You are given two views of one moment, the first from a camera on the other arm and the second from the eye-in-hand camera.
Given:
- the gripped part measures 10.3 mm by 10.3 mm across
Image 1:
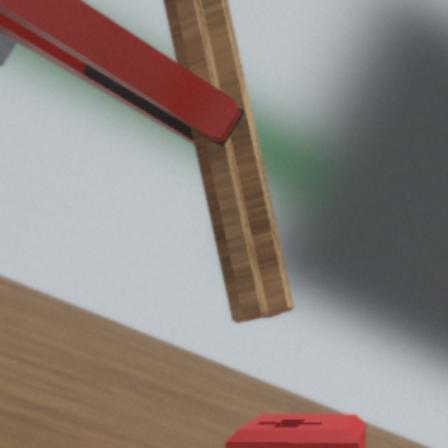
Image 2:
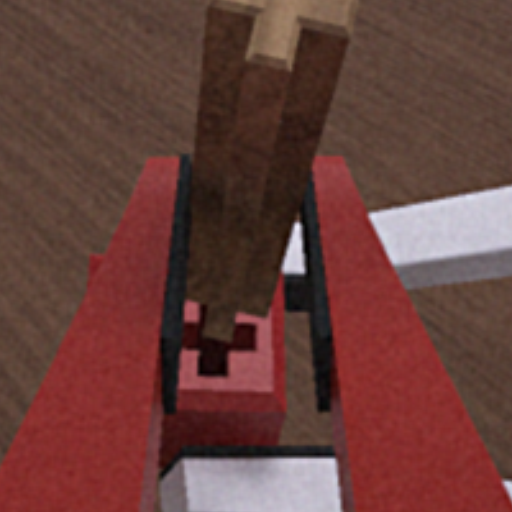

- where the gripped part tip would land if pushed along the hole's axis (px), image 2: (215, 366)
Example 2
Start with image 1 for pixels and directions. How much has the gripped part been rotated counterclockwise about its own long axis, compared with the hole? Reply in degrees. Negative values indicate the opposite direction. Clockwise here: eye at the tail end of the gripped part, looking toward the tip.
-11.8
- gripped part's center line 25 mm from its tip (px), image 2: (240, 226)
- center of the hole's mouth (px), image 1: (289, 423)
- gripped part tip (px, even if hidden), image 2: (226, 297)
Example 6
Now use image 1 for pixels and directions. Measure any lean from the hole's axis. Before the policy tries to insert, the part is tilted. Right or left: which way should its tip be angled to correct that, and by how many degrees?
Left, 11.4 degrees
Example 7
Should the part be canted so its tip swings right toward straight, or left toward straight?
Left
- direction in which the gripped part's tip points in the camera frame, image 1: [0.21, 0.98, 0.00]
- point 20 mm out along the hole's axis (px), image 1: (288, 306)
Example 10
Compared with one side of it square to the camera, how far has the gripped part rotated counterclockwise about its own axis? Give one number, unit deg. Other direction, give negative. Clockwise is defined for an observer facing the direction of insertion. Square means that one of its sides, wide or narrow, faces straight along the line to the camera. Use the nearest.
-21.1
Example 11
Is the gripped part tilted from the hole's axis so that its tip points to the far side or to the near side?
near side
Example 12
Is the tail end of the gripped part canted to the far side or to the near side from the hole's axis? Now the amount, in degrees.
far side, 2.9°
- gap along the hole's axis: 18.3 mm
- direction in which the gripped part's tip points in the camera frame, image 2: [-0.08, 0.50, 0.87]
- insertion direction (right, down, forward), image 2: [-0.09, 0.66, 0.74]
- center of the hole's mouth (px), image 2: (213, 336)
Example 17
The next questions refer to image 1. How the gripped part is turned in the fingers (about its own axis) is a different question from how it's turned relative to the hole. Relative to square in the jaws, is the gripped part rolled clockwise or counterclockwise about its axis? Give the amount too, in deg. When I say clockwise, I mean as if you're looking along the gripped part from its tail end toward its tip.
clockwise, 12.7°
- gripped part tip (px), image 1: (263, 317)
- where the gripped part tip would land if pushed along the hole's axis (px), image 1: (265, 423)
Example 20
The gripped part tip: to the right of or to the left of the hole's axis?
left
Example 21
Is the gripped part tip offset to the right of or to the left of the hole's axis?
left
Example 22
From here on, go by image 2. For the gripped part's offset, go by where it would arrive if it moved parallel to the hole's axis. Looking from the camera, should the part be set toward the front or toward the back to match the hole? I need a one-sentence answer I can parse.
It should be set toward the back.
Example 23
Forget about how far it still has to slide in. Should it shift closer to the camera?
No
